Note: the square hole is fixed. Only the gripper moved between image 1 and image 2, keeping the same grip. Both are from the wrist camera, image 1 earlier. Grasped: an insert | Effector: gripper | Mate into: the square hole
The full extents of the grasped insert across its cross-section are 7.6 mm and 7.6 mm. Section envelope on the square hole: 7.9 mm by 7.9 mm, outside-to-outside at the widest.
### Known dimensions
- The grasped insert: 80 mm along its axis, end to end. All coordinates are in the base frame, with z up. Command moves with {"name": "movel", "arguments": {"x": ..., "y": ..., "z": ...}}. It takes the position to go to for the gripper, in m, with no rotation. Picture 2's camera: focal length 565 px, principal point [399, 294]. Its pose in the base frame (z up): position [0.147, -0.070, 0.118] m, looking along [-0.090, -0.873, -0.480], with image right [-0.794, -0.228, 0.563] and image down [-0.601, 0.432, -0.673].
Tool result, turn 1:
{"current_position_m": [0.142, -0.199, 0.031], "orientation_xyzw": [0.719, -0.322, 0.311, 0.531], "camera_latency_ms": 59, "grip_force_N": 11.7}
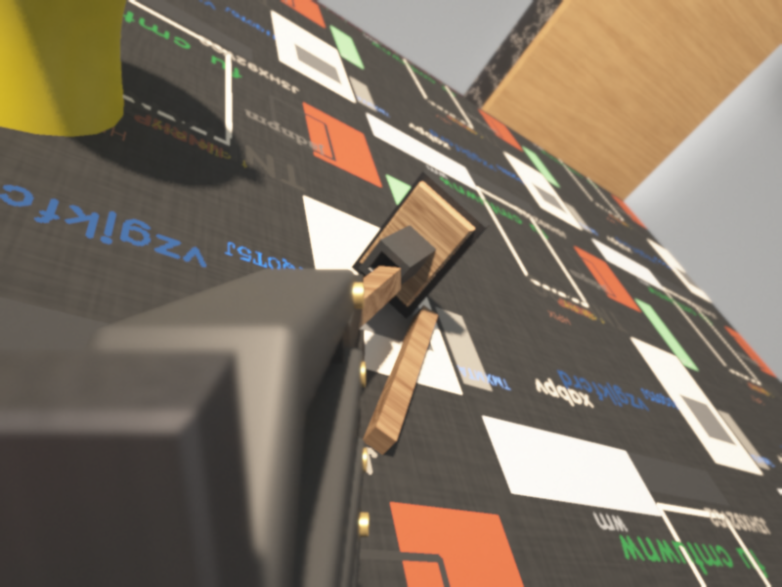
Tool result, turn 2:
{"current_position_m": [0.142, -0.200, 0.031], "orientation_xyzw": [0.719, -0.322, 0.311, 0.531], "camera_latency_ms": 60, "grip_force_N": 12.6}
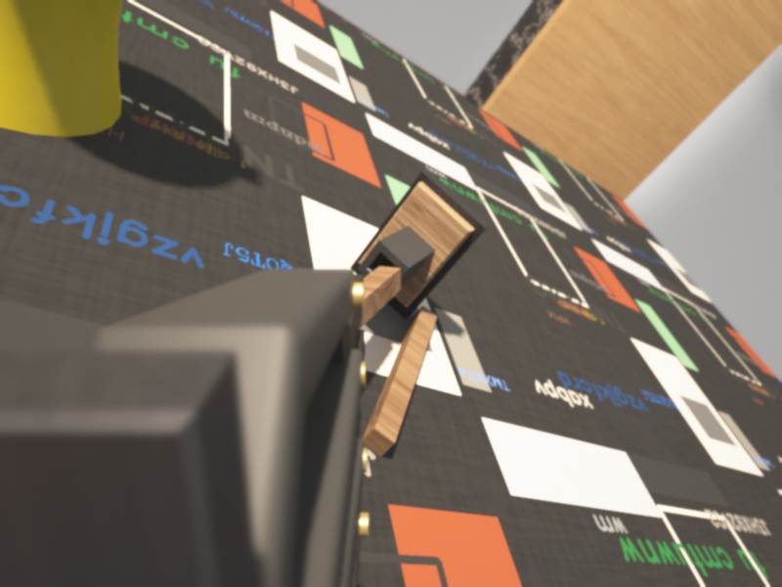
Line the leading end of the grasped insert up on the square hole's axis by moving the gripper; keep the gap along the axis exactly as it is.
{"name": "movel", "arguments": {"x": 0.146, "y": -0.201, "z": 0.031}}

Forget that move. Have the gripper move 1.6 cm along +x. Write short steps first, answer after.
Now at [0.142, -0.200, 0.031]
Move by [0.016, 0.000, 0.000]
x: 0.142 + 0.016 = 0.158
y: -0.200 + 0.000 = -0.200
z: 0.031 + 0.000 = 0.031
Answer: {"name": "movel", "arguments": {"x": 0.158, "y": -0.200, "z": 0.031}}

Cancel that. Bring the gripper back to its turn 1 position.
{"name": "movel", "arguments": {"x": 0.142, "y": -0.199, "z": 0.031}}

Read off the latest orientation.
[0.719, -0.322, 0.311, 0.531]
